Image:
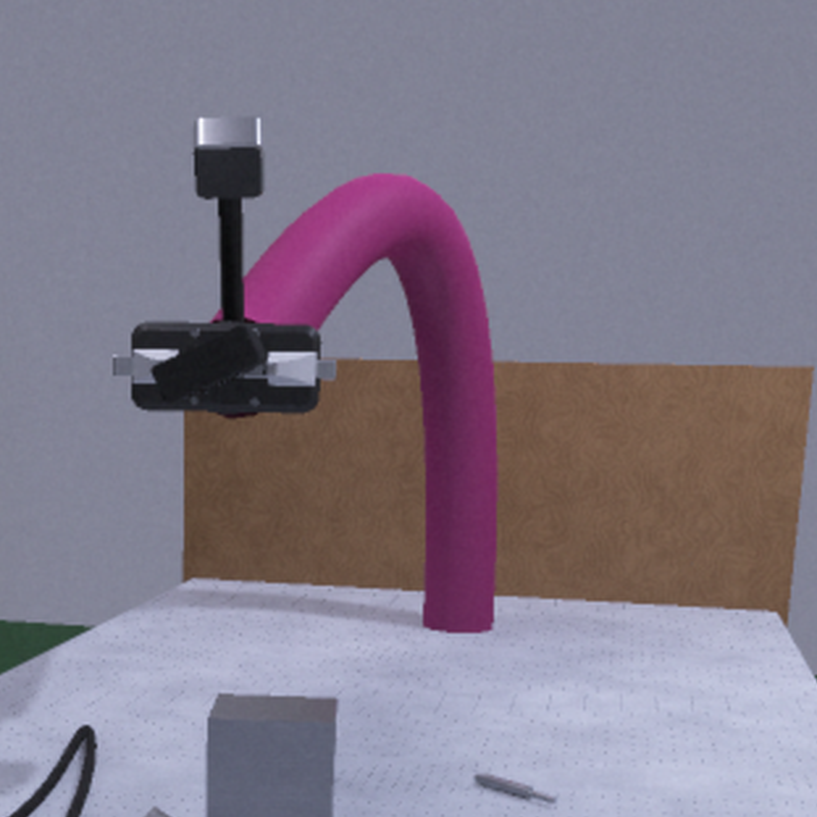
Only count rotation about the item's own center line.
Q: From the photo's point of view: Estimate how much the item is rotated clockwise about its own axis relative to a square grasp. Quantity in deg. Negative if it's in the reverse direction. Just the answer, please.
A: -26
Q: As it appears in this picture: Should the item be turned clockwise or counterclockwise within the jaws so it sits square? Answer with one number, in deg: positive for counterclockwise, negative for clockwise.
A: -26
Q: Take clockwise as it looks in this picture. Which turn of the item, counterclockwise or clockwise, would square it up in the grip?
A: Clockwise
